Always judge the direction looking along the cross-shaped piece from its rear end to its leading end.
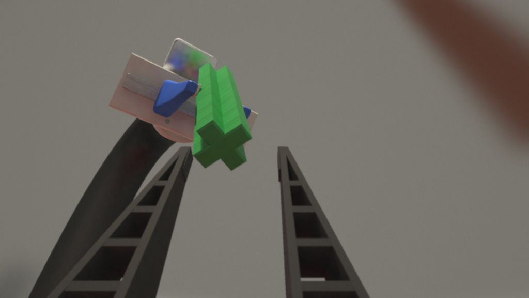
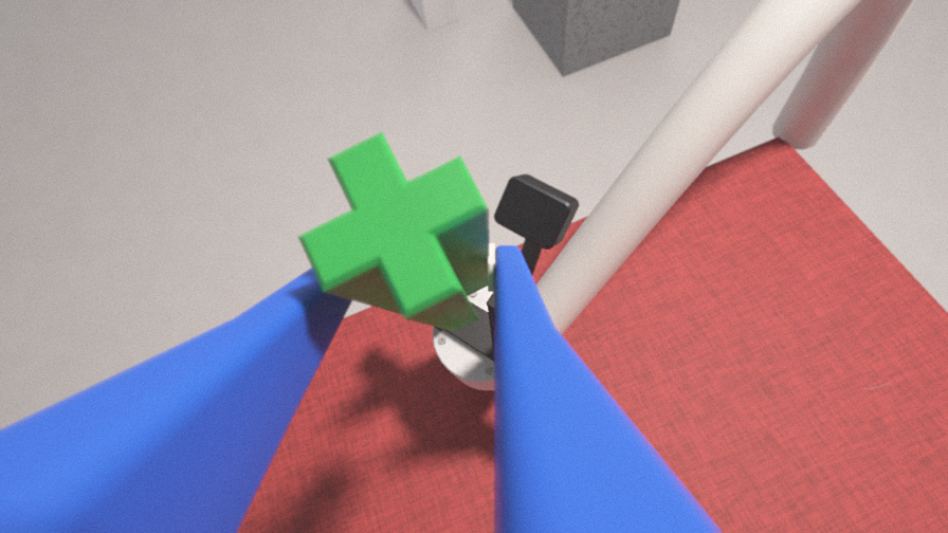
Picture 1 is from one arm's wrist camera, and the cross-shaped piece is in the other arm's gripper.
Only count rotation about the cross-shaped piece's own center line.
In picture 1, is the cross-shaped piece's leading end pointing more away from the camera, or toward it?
toward
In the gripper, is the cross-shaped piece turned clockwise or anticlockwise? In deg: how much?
28° anticlockwise
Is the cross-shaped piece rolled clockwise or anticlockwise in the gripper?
anticlockwise
